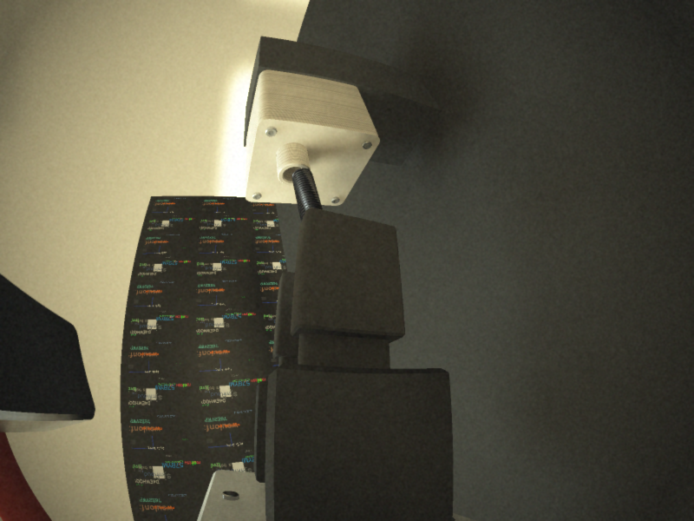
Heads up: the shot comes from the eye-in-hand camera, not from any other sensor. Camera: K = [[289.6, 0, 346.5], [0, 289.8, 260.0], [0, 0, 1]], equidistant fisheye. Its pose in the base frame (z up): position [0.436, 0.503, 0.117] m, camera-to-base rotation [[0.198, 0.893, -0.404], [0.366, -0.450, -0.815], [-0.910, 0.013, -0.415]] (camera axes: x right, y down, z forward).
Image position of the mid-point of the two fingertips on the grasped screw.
(327, 258)

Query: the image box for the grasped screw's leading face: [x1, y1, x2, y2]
[292, 167, 312, 183]

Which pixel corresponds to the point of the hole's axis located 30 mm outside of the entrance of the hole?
(303, 241)

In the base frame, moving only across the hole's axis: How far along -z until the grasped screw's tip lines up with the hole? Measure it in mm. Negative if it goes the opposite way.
-1.6

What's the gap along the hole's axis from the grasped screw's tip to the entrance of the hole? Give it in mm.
4.0 mm

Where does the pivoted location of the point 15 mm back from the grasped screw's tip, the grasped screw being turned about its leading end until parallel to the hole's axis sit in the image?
(307, 207)

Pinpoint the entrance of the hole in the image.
(294, 175)

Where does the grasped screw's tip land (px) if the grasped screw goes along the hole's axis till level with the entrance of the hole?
(301, 168)

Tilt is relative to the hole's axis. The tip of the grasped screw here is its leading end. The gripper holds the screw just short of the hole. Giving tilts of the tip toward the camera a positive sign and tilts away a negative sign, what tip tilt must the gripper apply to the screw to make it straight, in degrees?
+11°

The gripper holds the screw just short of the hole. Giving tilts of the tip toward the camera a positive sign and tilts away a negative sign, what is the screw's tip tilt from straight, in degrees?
-11°

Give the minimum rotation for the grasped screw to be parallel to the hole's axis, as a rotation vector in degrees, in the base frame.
[0, 1, -12]

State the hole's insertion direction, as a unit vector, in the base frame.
[-1.00, 0.00, 0.00]

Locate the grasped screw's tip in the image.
(302, 175)

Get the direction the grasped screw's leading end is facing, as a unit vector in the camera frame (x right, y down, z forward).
[-0.25, -0.79, 0.57]

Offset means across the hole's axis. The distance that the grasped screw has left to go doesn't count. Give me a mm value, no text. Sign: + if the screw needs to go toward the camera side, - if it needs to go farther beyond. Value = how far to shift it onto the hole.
-3.4

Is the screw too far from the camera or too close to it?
Too close to the camera, by 3.4 mm.
